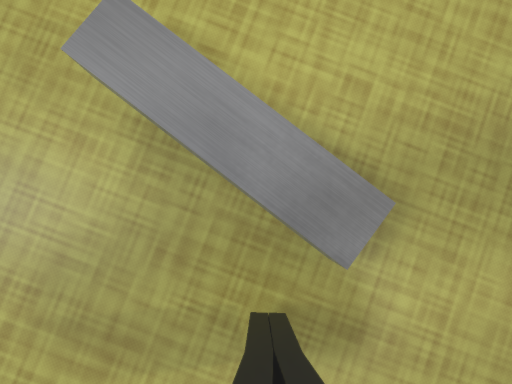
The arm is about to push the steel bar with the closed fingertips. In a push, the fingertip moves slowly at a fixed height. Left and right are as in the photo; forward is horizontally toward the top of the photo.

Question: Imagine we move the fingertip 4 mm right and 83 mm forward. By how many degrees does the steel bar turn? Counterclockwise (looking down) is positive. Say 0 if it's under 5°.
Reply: 30

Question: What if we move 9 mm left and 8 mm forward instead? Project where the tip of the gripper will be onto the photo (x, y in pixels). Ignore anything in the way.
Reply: (246, 320)

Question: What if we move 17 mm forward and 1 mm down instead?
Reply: (266, 297)

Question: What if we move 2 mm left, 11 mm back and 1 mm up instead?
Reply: (262, 370)
